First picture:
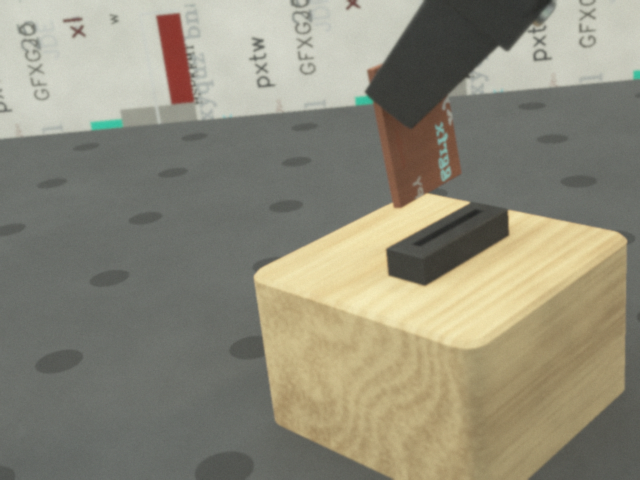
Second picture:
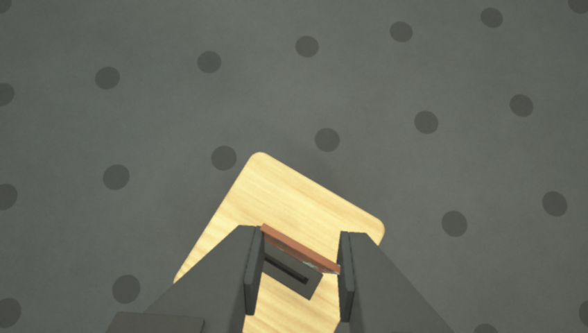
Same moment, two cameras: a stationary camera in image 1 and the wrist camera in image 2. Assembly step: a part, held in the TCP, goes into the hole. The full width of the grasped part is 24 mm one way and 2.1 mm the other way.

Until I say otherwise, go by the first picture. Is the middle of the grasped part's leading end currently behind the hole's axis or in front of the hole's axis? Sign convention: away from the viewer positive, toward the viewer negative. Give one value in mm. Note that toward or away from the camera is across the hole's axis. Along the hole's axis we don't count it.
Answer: 5.7
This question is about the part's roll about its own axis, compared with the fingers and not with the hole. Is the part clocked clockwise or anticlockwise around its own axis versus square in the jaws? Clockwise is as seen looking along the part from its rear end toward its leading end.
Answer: Clockwise
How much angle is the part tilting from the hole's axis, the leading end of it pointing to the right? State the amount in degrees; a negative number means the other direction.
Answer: 6
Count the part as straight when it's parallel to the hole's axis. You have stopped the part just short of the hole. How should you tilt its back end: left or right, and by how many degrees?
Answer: Right, 6°
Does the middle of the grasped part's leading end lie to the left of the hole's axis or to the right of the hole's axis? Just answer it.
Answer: Left
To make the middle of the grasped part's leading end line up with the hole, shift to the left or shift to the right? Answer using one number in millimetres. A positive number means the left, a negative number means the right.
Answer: -4.0
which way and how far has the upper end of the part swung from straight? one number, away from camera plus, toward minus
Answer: +3°
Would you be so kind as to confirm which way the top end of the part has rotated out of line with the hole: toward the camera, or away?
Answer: Away
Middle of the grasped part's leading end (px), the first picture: [428, 190]
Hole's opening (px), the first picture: [448, 227]
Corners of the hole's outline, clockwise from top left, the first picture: [411, 244], [475, 209], [484, 210], [420, 246]
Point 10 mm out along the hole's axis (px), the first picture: [446, 186]
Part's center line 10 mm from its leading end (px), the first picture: [421, 149]
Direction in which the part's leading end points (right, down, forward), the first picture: [0.21, 0.92, 0.32]
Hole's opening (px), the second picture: [279, 265]
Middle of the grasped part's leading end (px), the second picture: [293, 253]
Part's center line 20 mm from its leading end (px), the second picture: [297, 250]
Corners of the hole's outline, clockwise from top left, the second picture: [253, 245], [309, 279], [305, 285], [249, 251]
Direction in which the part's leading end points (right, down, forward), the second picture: [-0.06, 0.30, 0.95]
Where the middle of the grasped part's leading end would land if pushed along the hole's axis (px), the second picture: [292, 251]
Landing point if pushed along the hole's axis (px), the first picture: [430, 219]
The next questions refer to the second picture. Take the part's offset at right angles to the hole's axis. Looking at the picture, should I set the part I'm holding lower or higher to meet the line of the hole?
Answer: lower
